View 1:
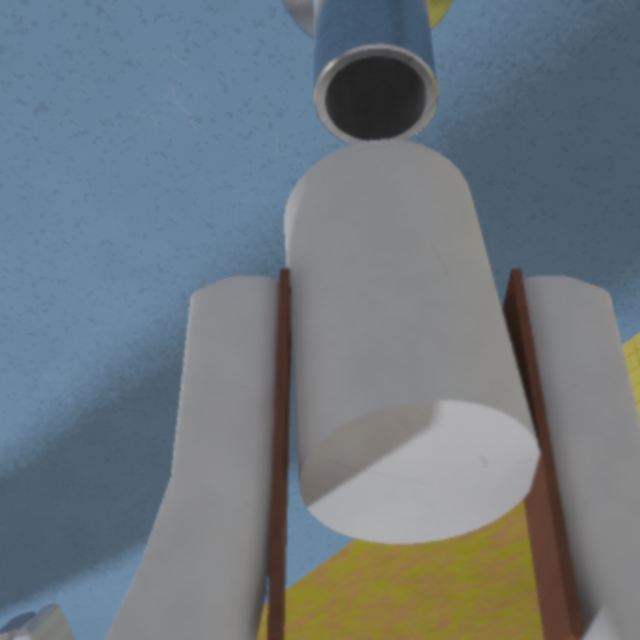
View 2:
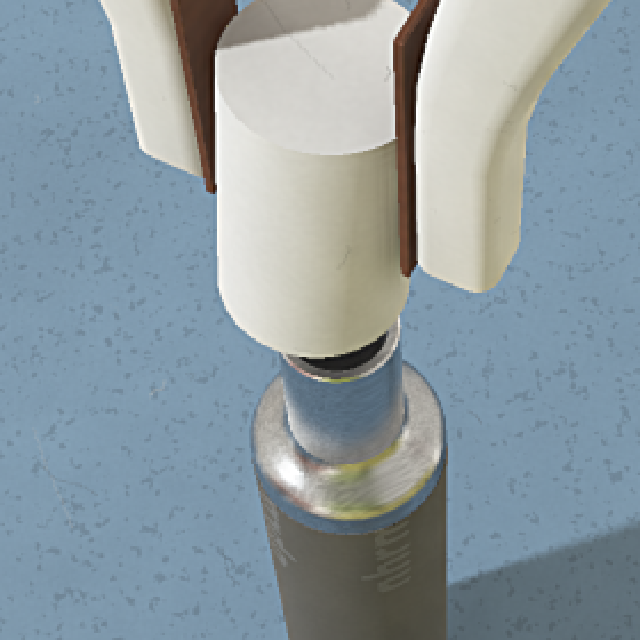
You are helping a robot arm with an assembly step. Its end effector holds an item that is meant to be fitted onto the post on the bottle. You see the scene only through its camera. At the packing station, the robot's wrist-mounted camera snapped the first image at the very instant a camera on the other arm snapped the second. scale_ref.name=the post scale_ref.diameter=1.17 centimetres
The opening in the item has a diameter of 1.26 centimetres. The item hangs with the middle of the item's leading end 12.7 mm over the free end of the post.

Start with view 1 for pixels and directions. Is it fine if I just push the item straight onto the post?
Not yet. Tilt the item's back end 4 degrees left and 4 degrees farther from the camera, pivoting on its leading end. Shift the item 0.003 m closer to the camera. Then slide it straight on.

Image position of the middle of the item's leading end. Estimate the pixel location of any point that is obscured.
(377, 217)

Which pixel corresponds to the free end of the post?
(375, 100)

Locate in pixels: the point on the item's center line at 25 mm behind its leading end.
(413, 443)

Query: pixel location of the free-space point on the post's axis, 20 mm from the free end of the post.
(384, 255)

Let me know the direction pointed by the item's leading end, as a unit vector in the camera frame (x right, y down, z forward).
[-0.06, -0.74, 0.67]

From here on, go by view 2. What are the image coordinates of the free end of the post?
(337, 325)

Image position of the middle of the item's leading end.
(313, 277)

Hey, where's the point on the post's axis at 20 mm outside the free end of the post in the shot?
(325, 207)

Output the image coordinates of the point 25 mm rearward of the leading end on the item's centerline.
(325, 92)

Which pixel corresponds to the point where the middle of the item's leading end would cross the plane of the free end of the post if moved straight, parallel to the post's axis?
(322, 348)

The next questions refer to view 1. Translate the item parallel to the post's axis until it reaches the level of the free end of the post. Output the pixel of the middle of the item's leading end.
(373, 124)
